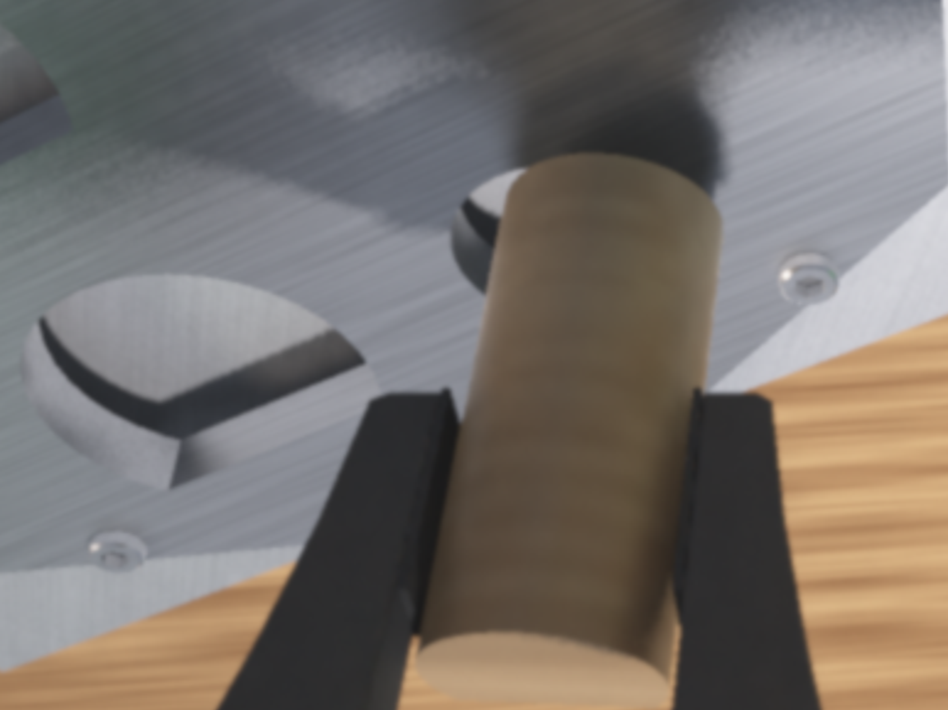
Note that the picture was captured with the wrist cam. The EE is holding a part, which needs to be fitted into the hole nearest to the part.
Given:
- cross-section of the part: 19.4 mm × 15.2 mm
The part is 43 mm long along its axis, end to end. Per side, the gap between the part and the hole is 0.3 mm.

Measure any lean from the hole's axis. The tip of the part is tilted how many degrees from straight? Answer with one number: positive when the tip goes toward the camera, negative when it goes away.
+13°
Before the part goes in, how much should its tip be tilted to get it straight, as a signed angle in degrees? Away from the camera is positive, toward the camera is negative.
+13°
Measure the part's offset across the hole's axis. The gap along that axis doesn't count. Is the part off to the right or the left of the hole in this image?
The right
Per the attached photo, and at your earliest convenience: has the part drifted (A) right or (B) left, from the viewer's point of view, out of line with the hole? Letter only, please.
A
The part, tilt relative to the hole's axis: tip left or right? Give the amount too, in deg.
right, 5°
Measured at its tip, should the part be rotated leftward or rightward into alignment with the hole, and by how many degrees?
Leftward, 5°
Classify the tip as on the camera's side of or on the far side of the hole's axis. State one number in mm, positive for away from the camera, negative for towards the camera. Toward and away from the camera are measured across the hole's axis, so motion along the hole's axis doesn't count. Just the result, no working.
-7.7
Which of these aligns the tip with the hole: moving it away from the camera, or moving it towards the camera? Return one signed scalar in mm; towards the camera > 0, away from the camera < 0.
-7.7
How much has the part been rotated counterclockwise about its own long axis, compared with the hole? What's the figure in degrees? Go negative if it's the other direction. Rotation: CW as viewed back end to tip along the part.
-25
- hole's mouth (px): (559, 246)
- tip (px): (615, 219)
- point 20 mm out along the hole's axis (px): (548, 410)
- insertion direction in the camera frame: [-0.08, -0.75, 0.66]
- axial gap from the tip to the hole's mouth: 4.0 mm
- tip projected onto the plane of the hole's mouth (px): (616, 189)
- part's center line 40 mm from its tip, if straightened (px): (599, 593)
